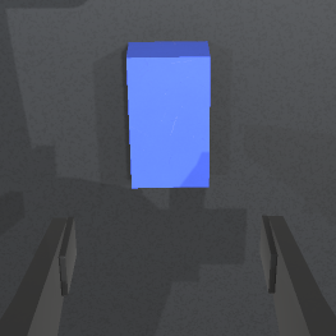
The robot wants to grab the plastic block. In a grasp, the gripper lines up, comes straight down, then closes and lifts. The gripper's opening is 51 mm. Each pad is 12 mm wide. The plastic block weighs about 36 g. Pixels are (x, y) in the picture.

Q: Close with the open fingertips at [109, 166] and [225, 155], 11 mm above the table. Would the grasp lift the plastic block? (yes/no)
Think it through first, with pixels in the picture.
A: Way in: clear.
The fingers overlap it by 9 mm from their tips.
Width at the pads: 33 mm
Once gripped, the pads press on it about 5° from head-on.
Weight: about 36 g
Center of mass: [169, 115], 22 mm horizontally from the middle of where it's gripped
The pads can hold that.
Answer: yes
